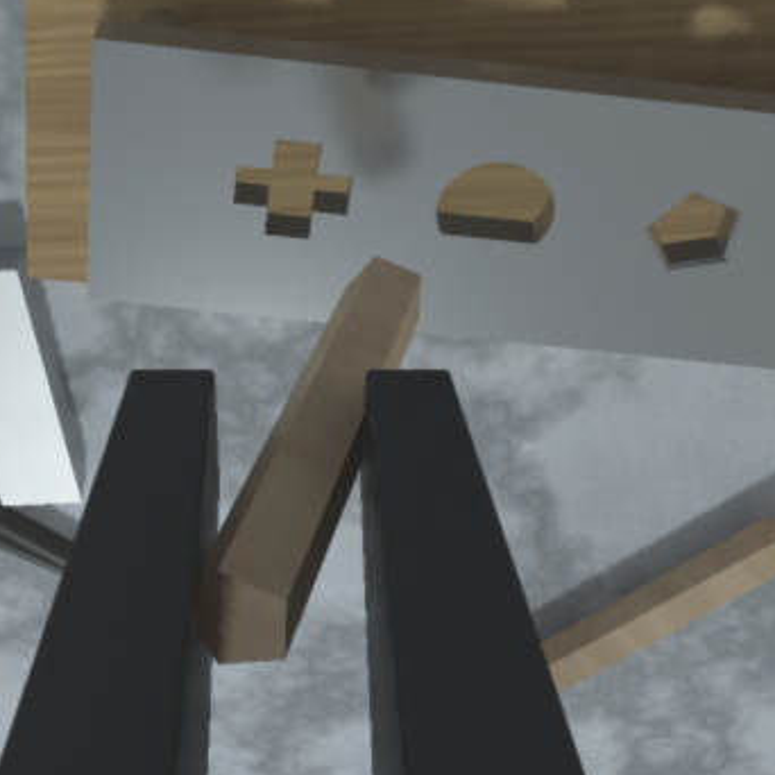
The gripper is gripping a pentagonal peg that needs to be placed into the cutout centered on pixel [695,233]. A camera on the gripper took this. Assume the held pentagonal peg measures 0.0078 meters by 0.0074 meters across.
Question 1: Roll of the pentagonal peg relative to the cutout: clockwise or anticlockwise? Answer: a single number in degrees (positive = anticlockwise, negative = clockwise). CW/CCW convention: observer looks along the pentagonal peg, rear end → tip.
7

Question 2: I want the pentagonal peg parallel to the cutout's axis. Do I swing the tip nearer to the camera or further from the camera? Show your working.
Tip at (386, 293)
50 mm back along its center line: (241, 610)
If it were straight, that would be at (402, 738)
The difference has a component of 123.2 px nearer to the camera
At about 9.59 px/mm, that's 123.2 / 9.59 = 12.8 mm
Its rear end leans asin(12.8 / 50) = 15° that way, so its tip points further from the camera
Answer: Nearer

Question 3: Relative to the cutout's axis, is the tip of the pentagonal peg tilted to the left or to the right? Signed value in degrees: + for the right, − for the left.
9

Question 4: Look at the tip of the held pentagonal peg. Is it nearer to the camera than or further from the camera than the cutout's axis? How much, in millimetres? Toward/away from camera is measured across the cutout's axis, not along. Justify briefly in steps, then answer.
Tip at (386, 293), cutout at (695, 233)
Gap along the axis ≈ 12.1 mm
Pushed straight in, it lands at (384, 221)
Its miss has a component of 68.9 px nearer to the camera
Scale that way ≈ 7.71 px/mm
Offset = 68.9 / 7.71 = 8.9 mm
Answer: 8.9 mm nearer

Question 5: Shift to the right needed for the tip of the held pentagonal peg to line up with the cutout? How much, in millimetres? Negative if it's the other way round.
31.3
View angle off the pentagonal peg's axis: 28 deg
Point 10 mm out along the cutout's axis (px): (715, 292)
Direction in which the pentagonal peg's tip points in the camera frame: [0.25, -0.41, 0.88]
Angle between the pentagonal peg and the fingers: 19 deg
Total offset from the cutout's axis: 32.5 mm
